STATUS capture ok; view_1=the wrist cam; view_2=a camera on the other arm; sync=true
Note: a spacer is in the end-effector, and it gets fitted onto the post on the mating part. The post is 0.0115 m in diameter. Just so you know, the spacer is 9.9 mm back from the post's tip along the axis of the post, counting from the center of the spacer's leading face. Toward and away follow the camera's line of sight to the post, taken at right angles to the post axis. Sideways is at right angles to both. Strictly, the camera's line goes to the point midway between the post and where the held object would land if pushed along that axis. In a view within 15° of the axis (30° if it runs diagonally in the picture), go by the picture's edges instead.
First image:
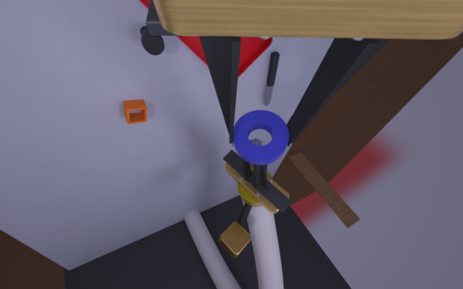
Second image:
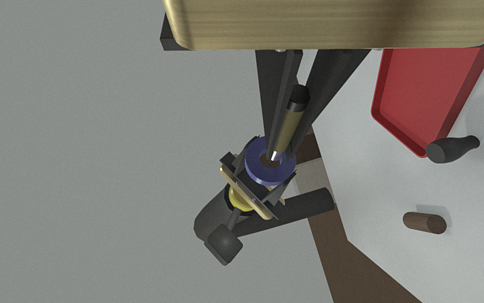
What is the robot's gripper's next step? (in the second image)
It's lined up and straight, so push it straight on.
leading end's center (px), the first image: (259, 139)
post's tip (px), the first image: (256, 143)
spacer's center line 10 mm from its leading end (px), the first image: (260, 135)
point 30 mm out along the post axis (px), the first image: (257, 129)
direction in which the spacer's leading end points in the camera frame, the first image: [0.09, 0.39, 0.92]
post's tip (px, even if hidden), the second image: (274, 155)
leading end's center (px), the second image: (270, 157)
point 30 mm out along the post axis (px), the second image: (270, 167)
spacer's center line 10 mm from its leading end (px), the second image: (269, 161)
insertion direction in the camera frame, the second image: [0.03, -0.42, -0.91]
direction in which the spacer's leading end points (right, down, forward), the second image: [0.02, -0.42, -0.91]
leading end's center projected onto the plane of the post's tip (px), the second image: (272, 153)
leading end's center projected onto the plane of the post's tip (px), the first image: (259, 143)
